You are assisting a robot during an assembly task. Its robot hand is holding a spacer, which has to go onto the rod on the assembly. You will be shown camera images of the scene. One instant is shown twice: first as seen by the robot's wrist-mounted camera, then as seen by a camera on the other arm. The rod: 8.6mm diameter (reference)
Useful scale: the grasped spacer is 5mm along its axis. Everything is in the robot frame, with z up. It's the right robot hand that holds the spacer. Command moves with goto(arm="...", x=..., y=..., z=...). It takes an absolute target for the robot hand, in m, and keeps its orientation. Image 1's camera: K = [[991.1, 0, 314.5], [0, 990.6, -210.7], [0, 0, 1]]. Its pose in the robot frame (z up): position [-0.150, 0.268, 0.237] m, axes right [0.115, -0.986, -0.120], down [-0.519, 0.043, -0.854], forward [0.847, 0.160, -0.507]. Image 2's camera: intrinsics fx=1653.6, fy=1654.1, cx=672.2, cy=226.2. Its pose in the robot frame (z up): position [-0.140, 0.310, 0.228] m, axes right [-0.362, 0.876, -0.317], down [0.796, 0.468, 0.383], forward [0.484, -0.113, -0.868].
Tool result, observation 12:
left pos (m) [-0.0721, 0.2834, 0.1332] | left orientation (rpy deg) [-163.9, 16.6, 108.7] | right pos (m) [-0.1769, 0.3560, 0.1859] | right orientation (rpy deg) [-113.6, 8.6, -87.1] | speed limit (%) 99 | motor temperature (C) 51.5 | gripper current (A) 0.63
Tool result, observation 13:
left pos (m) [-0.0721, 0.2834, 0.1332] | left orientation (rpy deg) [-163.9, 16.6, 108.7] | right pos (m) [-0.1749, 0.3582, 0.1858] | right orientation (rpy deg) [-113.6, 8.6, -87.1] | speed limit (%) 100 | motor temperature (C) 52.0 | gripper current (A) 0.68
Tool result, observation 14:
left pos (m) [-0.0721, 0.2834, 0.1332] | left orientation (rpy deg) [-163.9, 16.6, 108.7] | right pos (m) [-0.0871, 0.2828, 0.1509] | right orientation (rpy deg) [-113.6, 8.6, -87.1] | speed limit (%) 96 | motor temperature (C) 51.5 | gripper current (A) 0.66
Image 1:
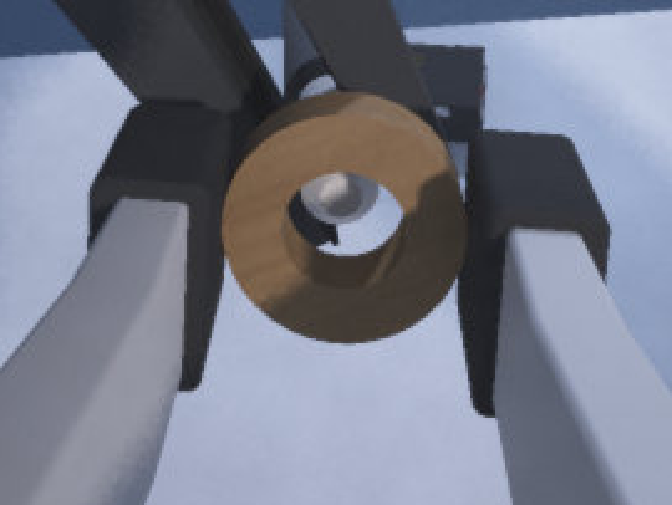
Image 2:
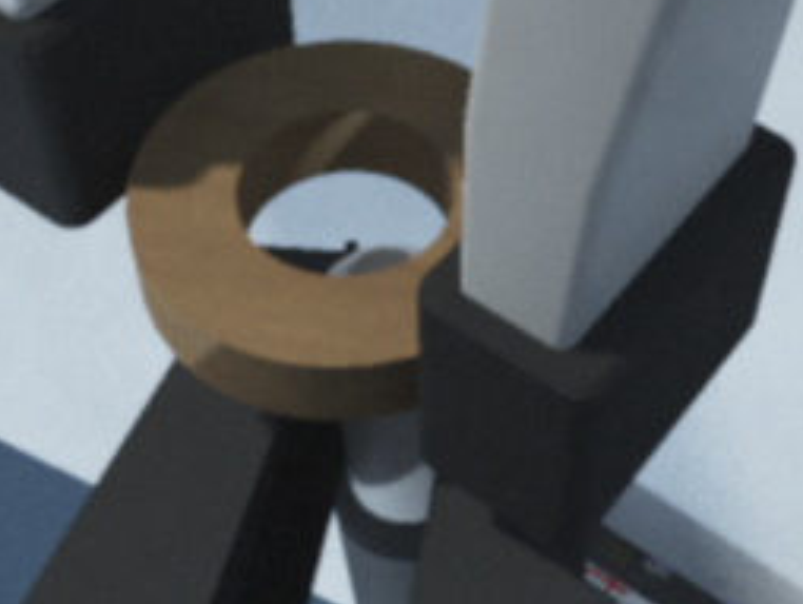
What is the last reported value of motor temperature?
51.5 C

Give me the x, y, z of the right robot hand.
[-0.0871, 0.2828, 0.1509]

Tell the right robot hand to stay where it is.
goto(arm="right", x=-0.0871, y=0.2828, z=0.1509)
